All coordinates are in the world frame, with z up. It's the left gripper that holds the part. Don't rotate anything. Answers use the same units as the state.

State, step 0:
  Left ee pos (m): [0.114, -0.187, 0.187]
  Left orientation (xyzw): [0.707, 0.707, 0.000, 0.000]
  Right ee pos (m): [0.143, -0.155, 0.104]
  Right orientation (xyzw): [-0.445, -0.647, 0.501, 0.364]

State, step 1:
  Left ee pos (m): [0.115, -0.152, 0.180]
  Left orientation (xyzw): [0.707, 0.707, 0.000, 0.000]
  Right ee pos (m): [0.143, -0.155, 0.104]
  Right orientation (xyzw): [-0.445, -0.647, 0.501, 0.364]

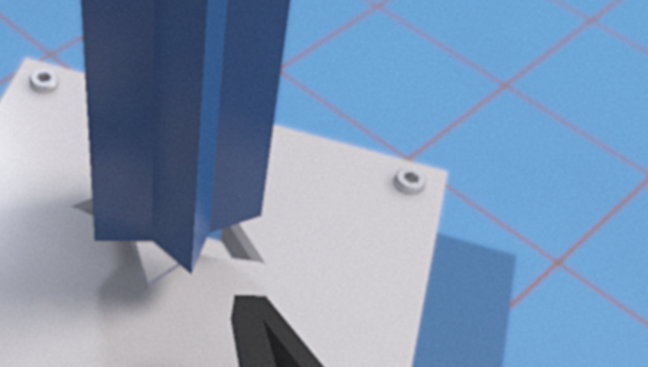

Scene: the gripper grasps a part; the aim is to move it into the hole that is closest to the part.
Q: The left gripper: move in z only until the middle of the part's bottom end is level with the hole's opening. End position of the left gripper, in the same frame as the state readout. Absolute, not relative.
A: [0.115, -0.152, 0.174]
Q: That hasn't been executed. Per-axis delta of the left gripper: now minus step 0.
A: [0.001, 0.035, -0.007]
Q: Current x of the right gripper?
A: 0.143
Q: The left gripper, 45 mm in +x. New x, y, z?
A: [0.160, -0.152, 0.180]
